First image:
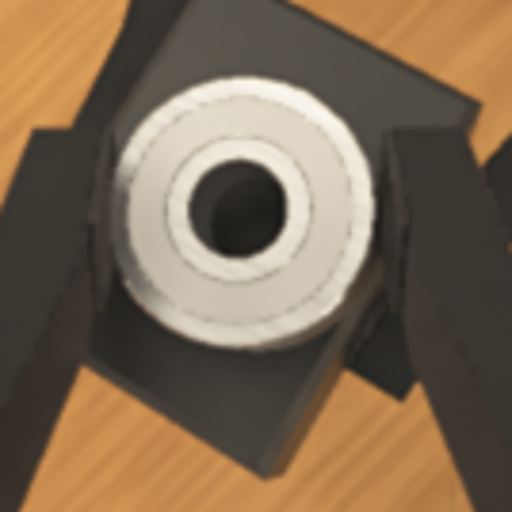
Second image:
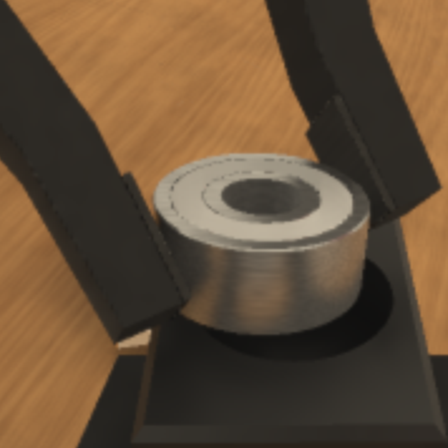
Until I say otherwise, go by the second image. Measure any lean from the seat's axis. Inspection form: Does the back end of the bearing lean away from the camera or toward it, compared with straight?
The back end leans 4.9° away from the camera.

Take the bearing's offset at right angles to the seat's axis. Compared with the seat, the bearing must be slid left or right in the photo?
Right

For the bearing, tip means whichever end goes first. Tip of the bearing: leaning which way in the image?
Left
